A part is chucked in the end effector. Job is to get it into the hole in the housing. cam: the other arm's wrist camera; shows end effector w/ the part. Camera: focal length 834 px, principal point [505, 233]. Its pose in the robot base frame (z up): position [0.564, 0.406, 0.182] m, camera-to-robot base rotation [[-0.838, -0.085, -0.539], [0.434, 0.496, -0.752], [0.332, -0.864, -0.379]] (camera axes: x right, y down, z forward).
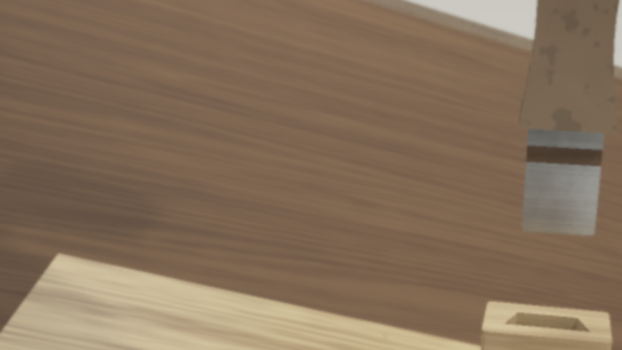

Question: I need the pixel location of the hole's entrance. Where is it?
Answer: [547, 321]
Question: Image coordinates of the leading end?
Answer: [557, 229]
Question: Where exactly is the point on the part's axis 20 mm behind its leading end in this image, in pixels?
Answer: [566, 116]
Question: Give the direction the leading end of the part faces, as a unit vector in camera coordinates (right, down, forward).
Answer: [-0.05, 0.93, 0.36]
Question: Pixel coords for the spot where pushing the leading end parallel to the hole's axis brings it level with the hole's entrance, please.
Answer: [551, 289]
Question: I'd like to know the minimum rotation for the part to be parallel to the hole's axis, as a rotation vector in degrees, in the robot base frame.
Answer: [1, -2, -1]
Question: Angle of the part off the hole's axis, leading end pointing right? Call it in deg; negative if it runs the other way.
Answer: +0.9
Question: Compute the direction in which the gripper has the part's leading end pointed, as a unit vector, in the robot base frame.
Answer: [-0.23, 0.17, -0.96]
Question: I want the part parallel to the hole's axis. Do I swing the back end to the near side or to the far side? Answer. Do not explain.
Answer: far side
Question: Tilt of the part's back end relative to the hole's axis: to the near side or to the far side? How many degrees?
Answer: 1.9 degrees to the near side
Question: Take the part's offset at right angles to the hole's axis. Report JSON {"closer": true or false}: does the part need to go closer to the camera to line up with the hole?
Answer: {"closer": true}
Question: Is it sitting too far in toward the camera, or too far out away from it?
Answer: Too far out away from it
